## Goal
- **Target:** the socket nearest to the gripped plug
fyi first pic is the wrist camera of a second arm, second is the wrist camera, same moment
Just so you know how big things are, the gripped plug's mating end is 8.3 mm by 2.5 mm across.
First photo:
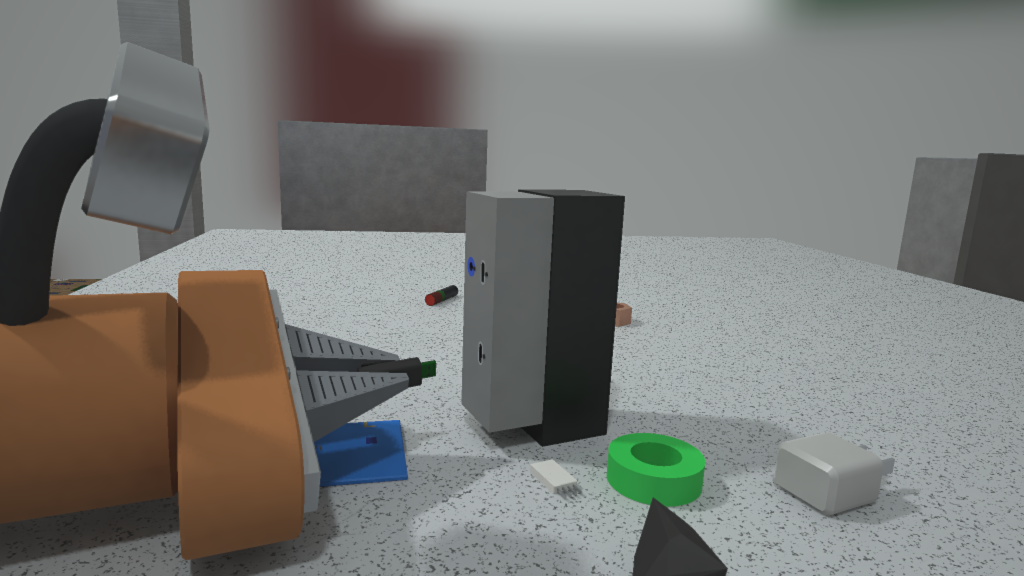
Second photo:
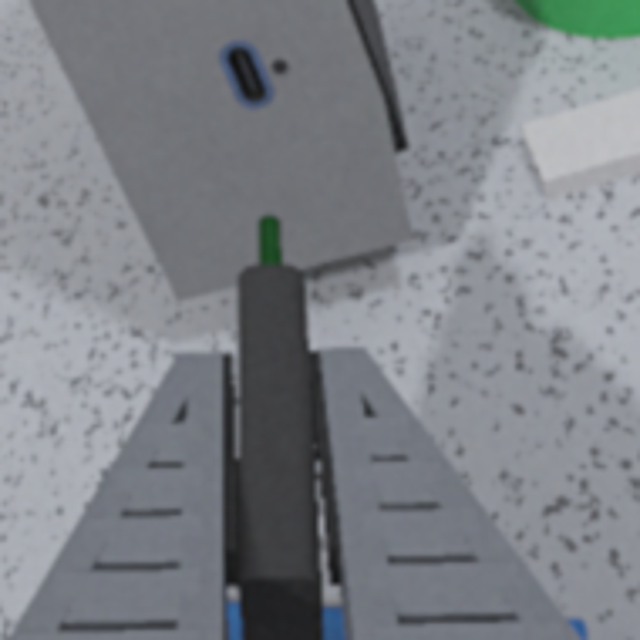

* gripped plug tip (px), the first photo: (435, 368)
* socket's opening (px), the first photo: (480, 353)
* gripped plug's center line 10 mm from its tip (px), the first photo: (413, 372)
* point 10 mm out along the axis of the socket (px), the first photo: (459, 355)
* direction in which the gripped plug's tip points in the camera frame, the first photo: [0.92, -0.13, 0.37]
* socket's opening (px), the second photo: (246, 74)
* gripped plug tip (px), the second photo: (270, 239)
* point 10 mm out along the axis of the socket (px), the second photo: (248, 133)
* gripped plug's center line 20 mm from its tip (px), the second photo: (276, 441)
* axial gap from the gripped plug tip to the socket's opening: 21.4 mm
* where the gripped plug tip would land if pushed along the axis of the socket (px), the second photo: (262, 98)
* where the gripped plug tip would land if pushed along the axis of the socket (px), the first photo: (480, 362)
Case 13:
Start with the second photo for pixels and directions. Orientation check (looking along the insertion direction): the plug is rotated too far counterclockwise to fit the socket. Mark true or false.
False
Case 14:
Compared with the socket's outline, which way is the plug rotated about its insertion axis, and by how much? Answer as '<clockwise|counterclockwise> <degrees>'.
clockwise 17
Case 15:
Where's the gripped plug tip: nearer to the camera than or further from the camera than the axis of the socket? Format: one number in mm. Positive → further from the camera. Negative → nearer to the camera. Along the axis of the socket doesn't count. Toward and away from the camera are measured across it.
3.8
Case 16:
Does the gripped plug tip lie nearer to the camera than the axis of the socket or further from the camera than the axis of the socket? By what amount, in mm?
3.8 mm further
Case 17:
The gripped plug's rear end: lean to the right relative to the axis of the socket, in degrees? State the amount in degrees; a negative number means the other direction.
-1
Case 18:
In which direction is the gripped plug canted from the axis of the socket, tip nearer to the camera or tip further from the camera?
nearer
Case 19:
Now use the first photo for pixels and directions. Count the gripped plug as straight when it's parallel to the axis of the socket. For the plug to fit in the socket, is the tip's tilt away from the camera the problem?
No
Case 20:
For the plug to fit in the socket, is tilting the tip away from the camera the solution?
Yes
